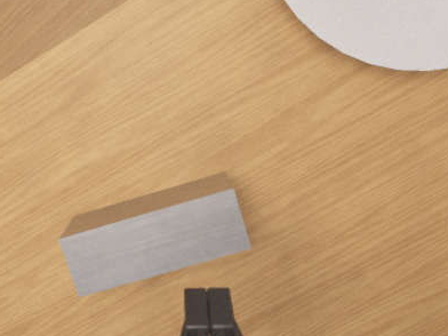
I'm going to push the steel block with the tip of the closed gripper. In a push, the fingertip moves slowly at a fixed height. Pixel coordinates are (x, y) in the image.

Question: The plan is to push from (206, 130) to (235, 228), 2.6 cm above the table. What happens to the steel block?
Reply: It slides, and turns clockwise by about 25° (seen from above).
